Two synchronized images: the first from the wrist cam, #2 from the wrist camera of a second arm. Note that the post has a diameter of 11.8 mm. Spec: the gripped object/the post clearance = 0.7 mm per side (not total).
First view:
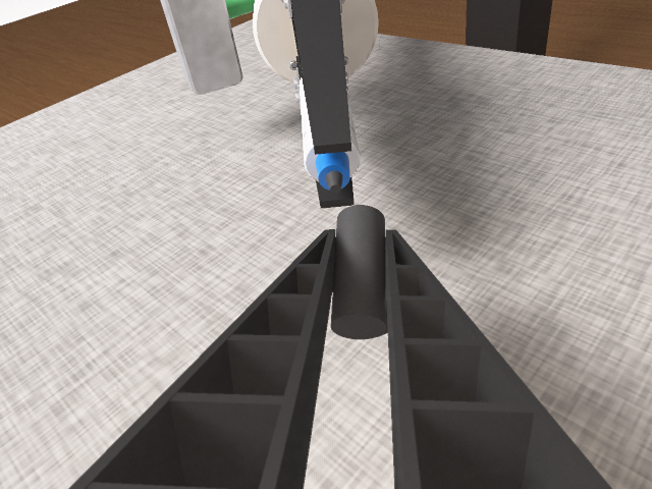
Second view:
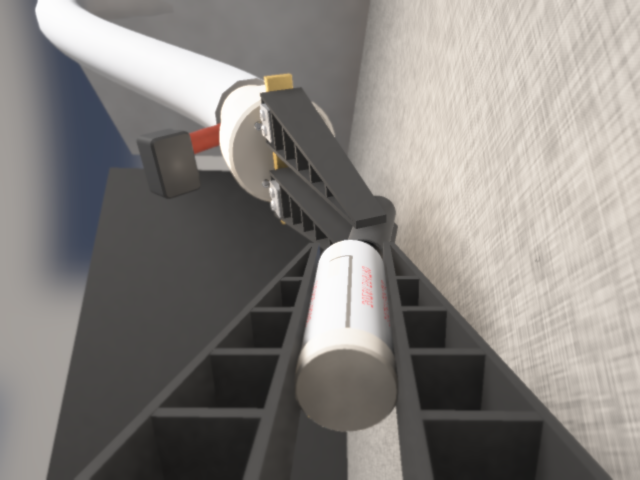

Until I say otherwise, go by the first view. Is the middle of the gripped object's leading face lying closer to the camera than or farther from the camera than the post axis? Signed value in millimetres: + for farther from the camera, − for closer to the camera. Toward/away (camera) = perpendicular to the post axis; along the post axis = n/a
4.5
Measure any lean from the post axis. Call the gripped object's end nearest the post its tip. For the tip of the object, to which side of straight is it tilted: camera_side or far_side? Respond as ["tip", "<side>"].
["tip", "camera_side"]
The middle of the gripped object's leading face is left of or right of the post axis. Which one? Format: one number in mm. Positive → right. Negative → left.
6.5
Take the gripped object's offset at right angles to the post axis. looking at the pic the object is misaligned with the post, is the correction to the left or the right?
to the left
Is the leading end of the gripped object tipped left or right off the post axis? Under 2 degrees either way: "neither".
Right
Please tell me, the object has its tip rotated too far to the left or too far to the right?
Too far to the right.
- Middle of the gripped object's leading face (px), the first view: (360, 219)
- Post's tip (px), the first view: (335, 189)
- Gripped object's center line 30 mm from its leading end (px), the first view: (358, 303)
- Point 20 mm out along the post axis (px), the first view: (340, 230)
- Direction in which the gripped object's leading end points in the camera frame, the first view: [0.05, -0.81, 0.58]
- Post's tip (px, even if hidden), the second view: (351, 251)
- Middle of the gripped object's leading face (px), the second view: (364, 257)
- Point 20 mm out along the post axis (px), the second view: (352, 231)
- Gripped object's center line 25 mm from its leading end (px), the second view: (373, 225)
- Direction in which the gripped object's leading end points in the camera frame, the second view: [-0.22, 0.48, -0.85]
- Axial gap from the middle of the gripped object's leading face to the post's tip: 11.5 mm
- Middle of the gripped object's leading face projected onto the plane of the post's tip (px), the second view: (364, 271)
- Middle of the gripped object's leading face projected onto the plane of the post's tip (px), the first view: (356, 196)
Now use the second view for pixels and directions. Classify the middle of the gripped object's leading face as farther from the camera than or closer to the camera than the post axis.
Farther
